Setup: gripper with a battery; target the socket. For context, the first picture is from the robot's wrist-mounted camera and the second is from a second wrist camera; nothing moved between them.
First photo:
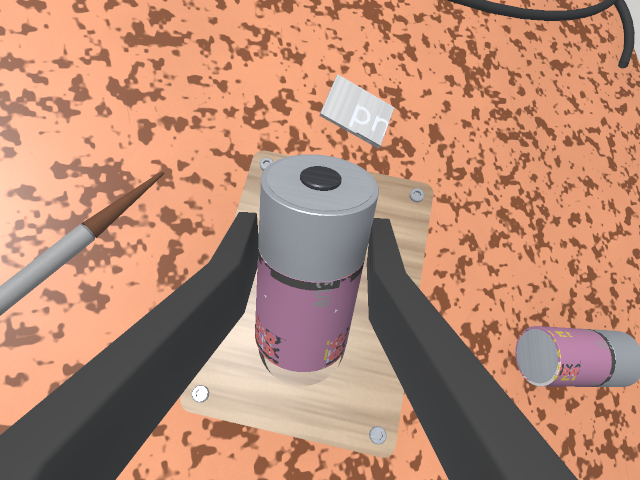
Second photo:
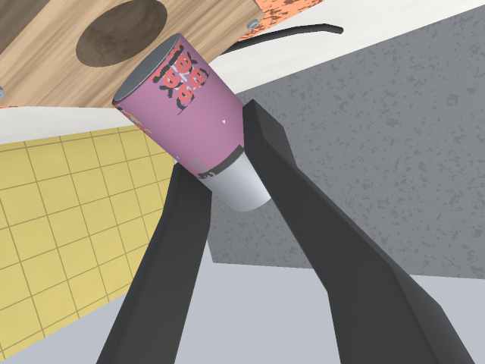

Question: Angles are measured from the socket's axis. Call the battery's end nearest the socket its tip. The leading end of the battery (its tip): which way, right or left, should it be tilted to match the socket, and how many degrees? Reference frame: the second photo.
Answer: Right, 14°
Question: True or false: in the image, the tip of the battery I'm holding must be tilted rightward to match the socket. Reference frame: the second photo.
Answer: True
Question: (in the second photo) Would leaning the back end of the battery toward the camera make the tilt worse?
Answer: No
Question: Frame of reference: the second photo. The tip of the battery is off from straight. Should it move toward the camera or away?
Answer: away
